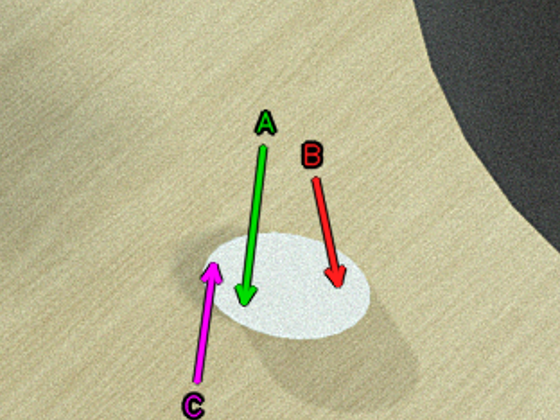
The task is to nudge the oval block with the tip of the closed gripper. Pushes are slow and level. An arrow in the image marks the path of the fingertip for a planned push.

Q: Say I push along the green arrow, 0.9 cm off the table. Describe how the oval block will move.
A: It slides, and turns counterclockwise by about 45° (seen from above).
